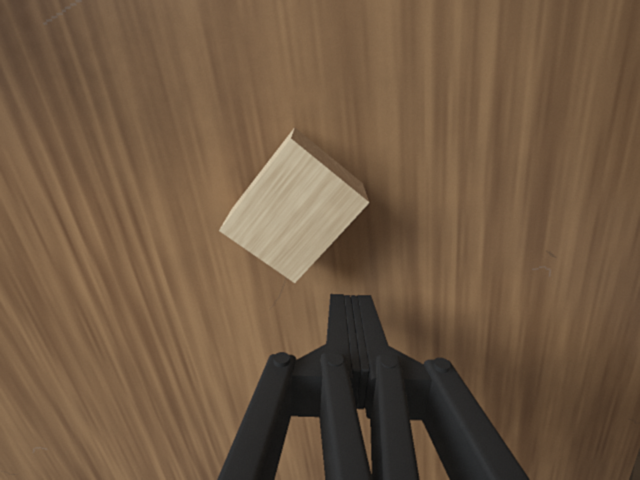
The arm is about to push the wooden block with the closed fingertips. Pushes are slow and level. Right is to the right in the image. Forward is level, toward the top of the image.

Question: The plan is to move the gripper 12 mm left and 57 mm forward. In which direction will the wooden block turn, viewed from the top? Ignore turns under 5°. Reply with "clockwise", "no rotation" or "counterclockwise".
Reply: counterclockwise
